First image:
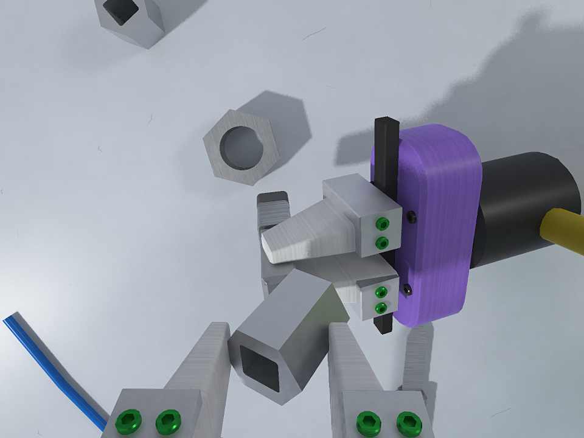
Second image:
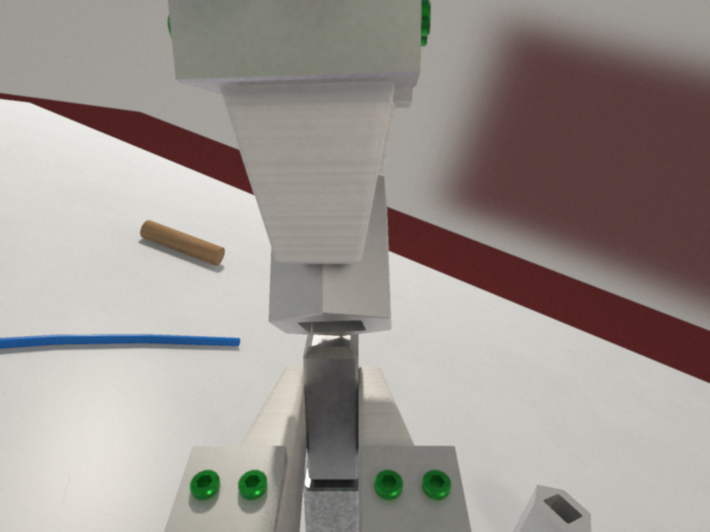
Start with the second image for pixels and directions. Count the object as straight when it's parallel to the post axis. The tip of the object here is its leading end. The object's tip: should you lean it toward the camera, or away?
away
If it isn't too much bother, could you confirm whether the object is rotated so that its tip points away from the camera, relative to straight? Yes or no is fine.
No
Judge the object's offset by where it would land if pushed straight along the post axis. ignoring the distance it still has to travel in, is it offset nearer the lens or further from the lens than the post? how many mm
nearer the lens, 11 mm
